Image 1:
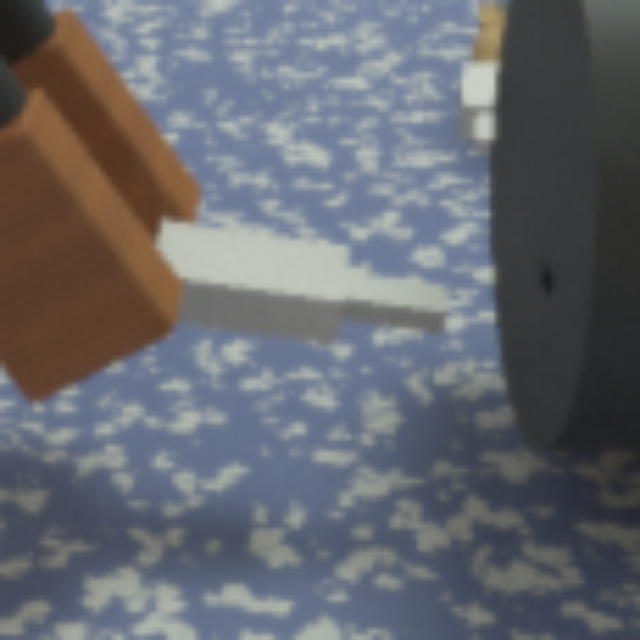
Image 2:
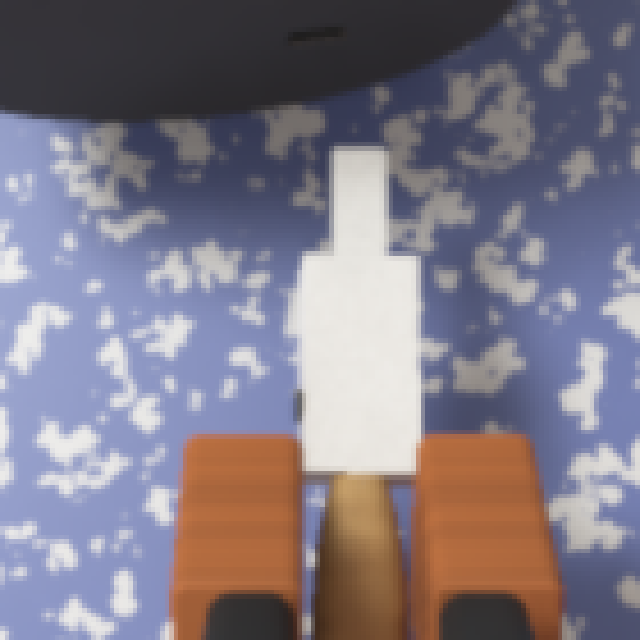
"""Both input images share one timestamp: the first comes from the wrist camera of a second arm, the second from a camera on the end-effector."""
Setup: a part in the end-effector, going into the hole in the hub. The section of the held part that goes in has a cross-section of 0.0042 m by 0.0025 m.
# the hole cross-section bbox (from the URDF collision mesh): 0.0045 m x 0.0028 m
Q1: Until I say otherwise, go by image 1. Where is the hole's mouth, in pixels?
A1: (546, 282)
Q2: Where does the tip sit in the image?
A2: (444, 310)
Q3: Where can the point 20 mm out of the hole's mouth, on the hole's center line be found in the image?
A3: (328, 281)
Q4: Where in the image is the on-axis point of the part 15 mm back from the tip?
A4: (282, 286)
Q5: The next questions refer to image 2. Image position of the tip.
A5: (357, 153)
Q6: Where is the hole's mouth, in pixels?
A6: (316, 36)
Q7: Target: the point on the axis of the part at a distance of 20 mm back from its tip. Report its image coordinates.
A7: (358, 393)
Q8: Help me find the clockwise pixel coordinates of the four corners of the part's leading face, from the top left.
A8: (332, 147), (385, 148), (381, 159), (330, 158)
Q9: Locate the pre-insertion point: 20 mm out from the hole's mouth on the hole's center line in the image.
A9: (345, 279)
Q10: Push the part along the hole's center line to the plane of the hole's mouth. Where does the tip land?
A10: (343, 39)
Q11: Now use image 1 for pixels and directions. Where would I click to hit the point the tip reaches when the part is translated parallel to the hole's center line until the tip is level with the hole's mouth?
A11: (549, 310)
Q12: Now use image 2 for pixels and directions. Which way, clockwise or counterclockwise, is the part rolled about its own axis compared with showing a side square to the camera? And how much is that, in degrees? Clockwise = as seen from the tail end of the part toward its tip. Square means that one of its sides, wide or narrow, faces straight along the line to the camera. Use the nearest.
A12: Can't tell exactly from this view: somewhere between 28° clockwise and 13° counterclockwise. A closer look or another angle would help.
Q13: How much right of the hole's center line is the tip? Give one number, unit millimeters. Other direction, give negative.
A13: +2
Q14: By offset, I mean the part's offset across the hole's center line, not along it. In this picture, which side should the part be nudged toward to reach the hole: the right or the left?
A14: It should be nudged toward the left.
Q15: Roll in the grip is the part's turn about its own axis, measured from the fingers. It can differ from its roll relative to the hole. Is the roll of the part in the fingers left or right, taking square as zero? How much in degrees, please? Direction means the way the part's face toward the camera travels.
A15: Can't tell exactly from this view: probably between 9° left and 23° right. A closer look or another angle would help.
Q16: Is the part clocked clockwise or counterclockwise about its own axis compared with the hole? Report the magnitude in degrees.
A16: Can't tell exactly from this view: probably between 23° clockwise and 9° counterclockwise. A closer look or another angle would help.
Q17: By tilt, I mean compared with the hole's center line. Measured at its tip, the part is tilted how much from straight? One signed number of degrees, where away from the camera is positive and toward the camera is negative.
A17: +6°
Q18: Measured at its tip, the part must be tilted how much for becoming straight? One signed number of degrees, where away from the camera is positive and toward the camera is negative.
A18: -6°
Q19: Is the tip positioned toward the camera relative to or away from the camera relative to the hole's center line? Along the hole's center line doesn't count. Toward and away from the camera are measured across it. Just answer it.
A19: Away
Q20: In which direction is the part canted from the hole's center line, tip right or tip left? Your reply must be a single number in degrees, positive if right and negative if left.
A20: +6
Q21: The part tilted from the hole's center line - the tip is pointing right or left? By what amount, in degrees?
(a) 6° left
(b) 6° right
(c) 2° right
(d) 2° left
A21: b
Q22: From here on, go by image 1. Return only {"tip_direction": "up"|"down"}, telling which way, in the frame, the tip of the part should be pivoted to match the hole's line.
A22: {"tip_direction": "up"}
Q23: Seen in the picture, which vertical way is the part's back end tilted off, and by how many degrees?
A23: Up, 8°
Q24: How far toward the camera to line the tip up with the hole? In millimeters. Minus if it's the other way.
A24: -1
